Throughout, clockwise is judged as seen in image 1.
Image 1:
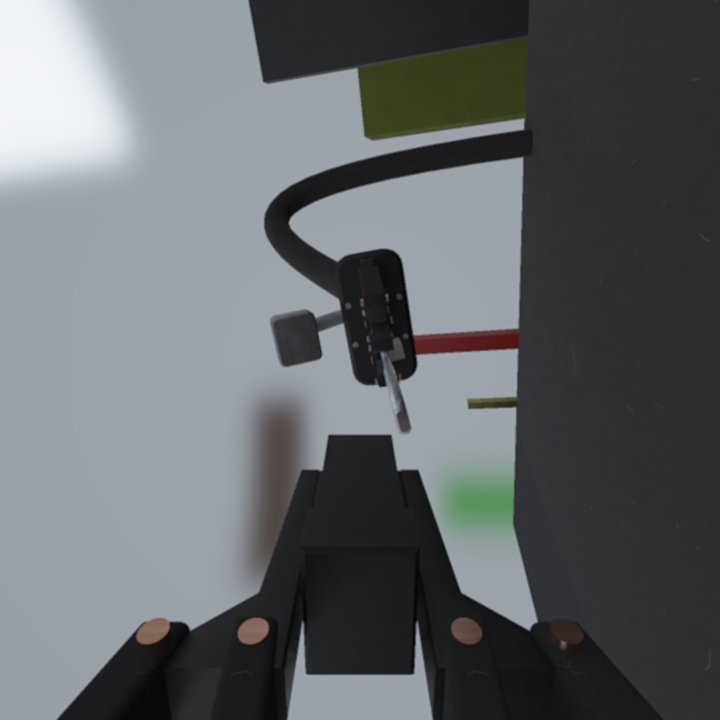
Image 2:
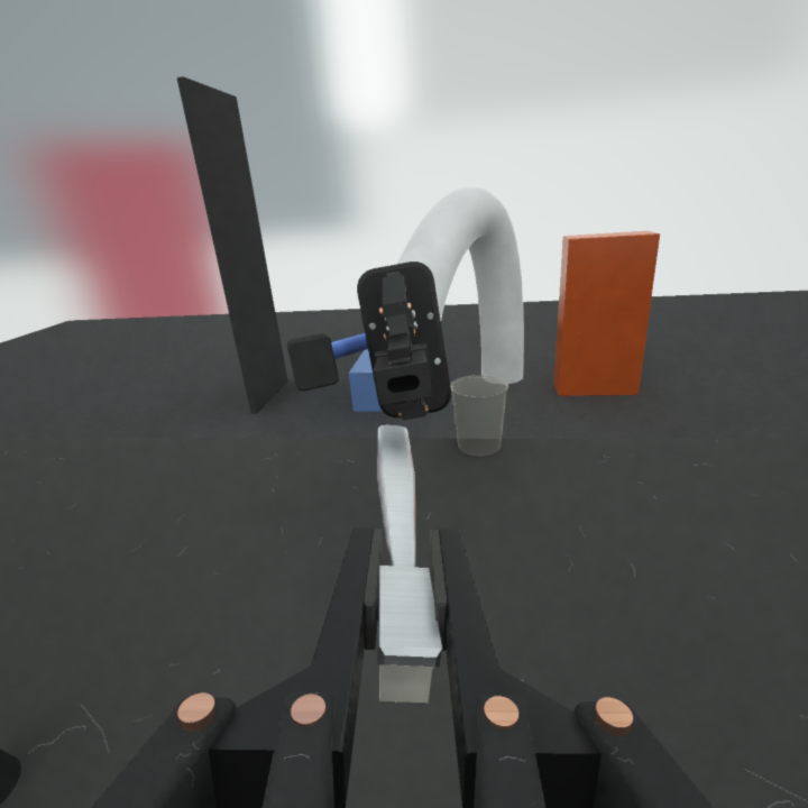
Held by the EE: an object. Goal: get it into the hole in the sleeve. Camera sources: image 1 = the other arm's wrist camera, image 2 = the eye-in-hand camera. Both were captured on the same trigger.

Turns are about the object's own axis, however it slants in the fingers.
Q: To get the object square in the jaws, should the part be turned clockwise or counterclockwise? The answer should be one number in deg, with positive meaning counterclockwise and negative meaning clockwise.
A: -5
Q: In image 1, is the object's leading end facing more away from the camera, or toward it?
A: toward
